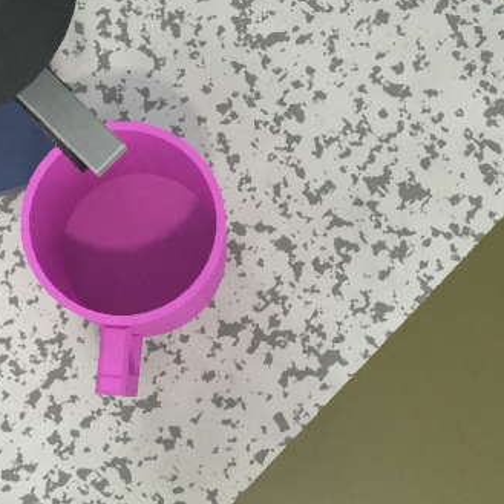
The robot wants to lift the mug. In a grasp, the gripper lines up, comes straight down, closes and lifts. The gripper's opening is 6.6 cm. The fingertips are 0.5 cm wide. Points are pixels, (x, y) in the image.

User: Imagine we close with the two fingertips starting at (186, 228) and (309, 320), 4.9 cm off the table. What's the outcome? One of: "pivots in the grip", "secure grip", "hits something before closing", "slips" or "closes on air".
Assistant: secure grip
